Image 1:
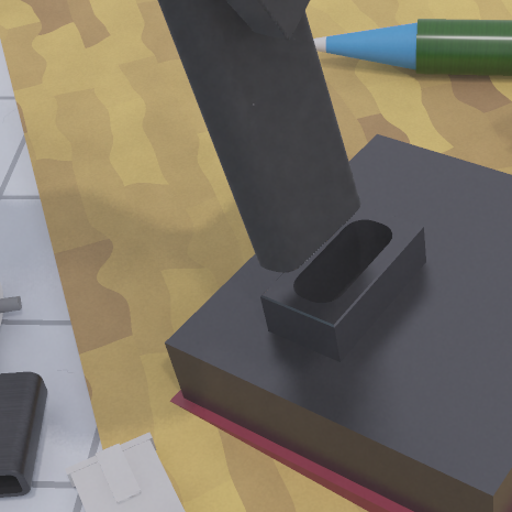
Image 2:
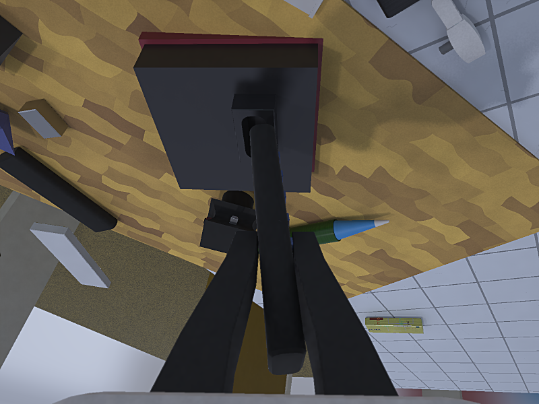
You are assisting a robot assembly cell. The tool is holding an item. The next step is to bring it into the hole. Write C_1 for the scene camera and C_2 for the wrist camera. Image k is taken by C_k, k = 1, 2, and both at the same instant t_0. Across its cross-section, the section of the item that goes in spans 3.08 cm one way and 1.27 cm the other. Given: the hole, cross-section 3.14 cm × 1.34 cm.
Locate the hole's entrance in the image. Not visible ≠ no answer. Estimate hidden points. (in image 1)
(343, 259)

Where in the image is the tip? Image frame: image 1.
(312, 235)

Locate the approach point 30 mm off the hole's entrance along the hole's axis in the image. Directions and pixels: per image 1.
(328, 160)

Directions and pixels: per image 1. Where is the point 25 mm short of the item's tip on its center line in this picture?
(282, 146)

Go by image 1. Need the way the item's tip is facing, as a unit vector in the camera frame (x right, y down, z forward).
[0.23, 0.74, 0.63]

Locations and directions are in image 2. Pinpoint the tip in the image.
(262, 145)

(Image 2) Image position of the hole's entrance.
(255, 138)

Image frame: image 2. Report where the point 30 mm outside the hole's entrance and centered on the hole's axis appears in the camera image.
(249, 180)

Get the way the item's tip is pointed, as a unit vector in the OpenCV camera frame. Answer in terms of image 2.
[-0.09, -0.79, 0.60]

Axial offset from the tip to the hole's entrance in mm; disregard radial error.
9.3 mm

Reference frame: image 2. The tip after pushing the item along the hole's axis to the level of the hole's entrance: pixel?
(264, 132)

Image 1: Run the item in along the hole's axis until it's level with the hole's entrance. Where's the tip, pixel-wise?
(317, 264)

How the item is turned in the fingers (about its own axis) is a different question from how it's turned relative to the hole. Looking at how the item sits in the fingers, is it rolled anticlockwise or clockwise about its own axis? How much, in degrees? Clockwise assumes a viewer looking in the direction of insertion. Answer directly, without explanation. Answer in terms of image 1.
0.0°

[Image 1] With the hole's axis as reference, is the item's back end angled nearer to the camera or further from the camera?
Further

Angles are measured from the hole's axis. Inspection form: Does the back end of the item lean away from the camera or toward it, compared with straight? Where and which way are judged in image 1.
The back end leans 6.1° away from the camera.
